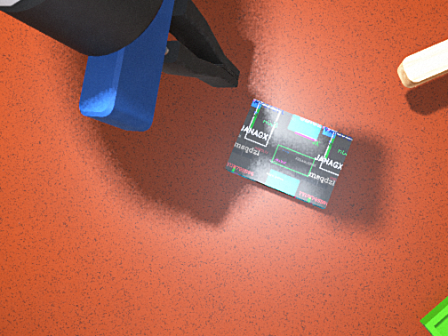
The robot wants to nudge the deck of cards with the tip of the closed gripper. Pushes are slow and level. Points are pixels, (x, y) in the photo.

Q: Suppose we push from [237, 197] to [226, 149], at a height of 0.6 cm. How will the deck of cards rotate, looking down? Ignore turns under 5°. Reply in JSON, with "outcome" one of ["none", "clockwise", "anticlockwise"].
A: {"outcome": "clockwise"}
